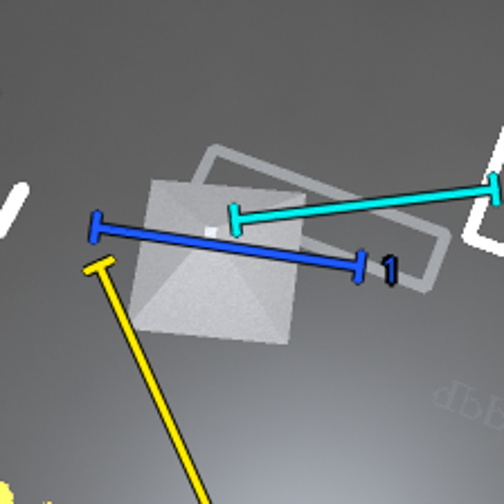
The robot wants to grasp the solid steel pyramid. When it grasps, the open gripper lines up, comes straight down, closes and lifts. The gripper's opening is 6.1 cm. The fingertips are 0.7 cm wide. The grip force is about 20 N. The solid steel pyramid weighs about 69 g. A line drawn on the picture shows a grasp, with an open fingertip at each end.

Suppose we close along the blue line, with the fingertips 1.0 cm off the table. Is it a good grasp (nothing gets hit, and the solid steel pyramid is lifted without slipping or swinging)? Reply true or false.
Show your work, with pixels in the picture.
Open fingertips: [95, 227] and [359, 266]
Way in: clear.
The fingers overlap it by 0.7 cm from their tips.
They meet a corner or a slope.
That's too steep for friction to hold.
Answer: false
